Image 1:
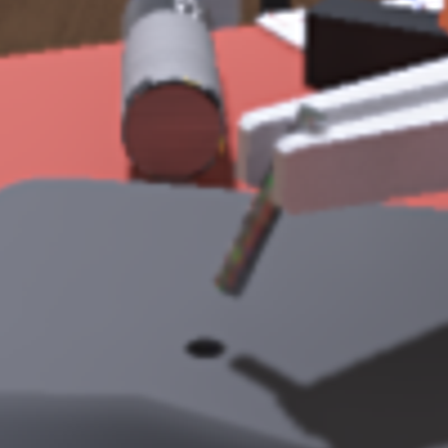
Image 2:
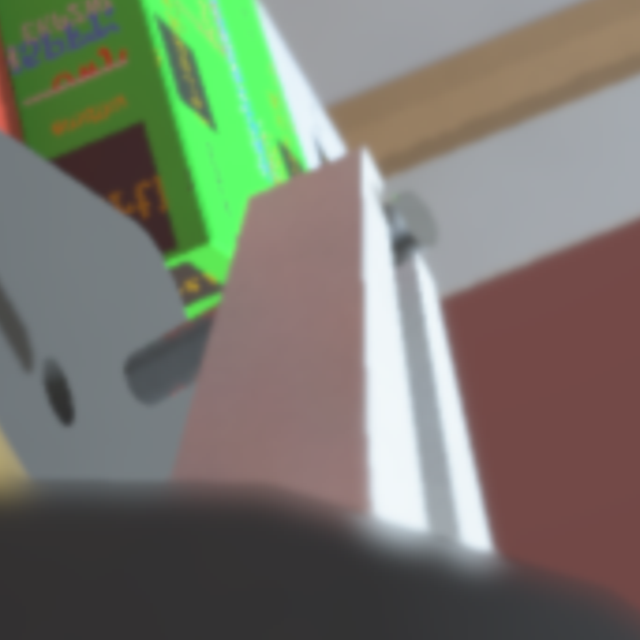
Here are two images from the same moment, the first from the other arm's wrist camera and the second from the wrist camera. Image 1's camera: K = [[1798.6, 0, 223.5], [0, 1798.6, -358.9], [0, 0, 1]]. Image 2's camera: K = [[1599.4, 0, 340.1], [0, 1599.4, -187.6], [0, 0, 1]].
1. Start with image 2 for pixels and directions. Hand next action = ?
Tilt the held part's back end 6.3 degrees toward the bottom of the picture and 22.7 degrees further from the camera, pivoting on its tip. Shift the held part 1.5 mm toward the top of the picture and 3.0 mm further from the camera. Then guide it straight in.
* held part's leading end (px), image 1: (228, 287)
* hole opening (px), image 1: (205, 348)
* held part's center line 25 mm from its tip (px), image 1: (308, 121)
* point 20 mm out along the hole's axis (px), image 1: (208, 199)
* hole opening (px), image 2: (58, 391)
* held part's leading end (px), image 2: (144, 378)
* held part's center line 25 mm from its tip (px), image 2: (402, 228)
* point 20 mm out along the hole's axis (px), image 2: (300, 292)
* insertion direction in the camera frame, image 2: [-0.92, 0.39, 0.05]
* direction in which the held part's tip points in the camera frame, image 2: [-0.74, 0.54, 0.39]
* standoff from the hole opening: 7.5 mm
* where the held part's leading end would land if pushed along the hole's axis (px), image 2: (52, 416)
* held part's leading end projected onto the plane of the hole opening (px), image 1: (227, 342)
